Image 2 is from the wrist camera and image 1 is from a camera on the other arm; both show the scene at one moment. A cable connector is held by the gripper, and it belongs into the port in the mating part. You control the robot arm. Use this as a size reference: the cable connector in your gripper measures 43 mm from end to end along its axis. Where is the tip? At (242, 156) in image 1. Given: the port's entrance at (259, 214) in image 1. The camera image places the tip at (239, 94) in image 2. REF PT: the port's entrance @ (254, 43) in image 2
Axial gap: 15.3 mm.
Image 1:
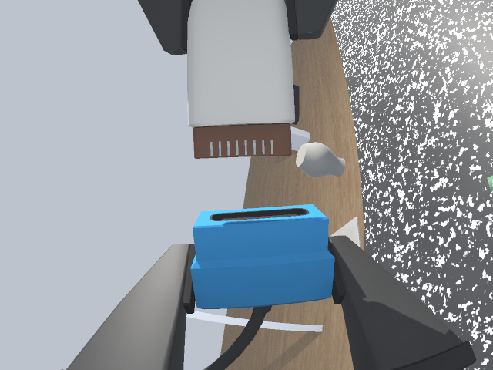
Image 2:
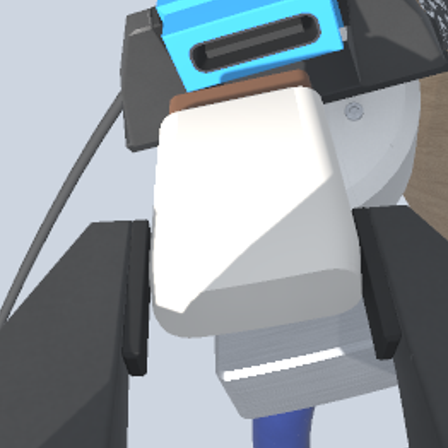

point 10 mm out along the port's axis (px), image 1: (257, 176)
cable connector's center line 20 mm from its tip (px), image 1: (240, 78)
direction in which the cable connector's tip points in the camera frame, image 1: [0.03, 0.99, 0.14]
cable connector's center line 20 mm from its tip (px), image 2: (246, 174)
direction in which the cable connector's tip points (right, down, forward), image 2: [-0.04, -0.58, 0.81]
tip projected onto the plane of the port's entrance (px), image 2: (236, 47)
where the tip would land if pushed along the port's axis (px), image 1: (246, 215)
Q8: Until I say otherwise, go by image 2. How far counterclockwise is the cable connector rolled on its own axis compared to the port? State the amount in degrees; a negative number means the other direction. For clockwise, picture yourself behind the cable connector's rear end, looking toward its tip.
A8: -5
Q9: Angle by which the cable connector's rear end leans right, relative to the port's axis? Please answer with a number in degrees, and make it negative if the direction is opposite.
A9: +1
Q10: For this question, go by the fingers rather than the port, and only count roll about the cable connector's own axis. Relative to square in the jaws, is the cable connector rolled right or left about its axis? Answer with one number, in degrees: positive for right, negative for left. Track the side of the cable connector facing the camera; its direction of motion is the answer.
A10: -12
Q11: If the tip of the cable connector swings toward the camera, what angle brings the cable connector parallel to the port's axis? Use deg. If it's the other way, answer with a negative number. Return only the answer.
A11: +2
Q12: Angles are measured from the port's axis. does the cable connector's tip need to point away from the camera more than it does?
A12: no
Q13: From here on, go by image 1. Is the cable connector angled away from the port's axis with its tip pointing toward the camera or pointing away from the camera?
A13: toward
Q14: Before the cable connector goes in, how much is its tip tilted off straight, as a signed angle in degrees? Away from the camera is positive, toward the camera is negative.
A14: -2°
